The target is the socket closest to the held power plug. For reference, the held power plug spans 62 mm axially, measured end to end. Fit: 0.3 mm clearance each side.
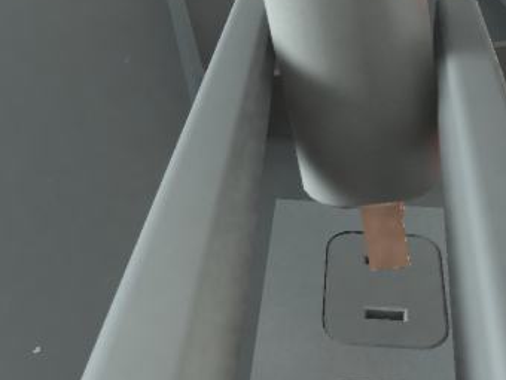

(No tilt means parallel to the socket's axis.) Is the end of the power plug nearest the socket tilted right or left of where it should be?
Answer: right
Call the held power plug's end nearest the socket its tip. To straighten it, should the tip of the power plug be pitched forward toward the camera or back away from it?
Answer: The tip should be pitched back away from the camera.
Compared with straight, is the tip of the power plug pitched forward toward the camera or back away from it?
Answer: The tip is pitched forward toward the camera.
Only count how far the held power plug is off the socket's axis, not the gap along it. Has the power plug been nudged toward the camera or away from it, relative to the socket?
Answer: Toward it
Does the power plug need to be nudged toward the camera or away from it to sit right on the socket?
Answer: Away from it
